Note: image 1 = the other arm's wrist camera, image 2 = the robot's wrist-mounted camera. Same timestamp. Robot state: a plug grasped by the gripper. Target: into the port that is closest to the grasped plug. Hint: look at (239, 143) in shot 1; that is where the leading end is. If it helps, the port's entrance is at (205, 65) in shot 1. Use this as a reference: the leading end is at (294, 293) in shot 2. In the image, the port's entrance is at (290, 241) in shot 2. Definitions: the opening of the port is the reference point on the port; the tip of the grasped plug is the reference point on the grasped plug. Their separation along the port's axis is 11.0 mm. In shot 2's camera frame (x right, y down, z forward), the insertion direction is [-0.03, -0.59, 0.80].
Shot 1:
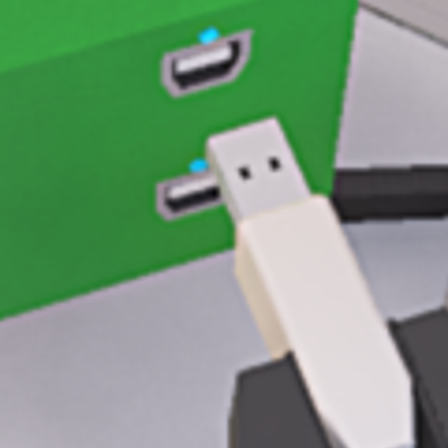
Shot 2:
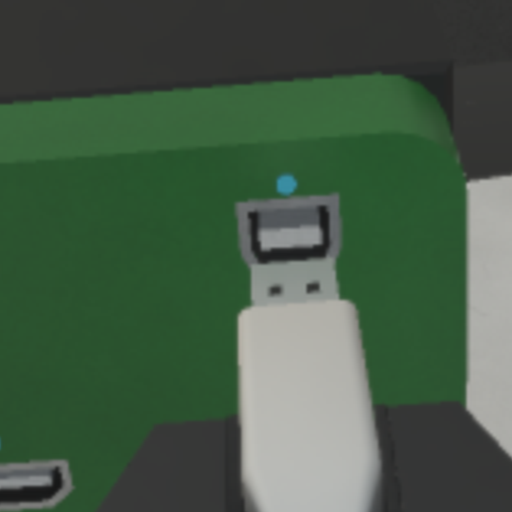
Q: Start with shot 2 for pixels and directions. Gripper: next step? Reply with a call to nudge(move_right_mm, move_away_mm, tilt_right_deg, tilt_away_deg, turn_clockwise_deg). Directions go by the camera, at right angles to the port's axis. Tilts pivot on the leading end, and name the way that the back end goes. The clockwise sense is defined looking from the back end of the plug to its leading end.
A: nudge(0.0, 0.0, -1, 0, 0)
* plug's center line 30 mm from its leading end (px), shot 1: (339, 368)
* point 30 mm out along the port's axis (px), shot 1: (300, 285)
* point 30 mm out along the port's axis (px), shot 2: (301, 401)
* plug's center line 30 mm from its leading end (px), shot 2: (311, 476)
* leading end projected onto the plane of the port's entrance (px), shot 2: (290, 241)
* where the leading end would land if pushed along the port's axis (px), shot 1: (205, 65)
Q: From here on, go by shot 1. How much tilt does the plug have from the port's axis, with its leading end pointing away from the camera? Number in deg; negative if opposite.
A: 0
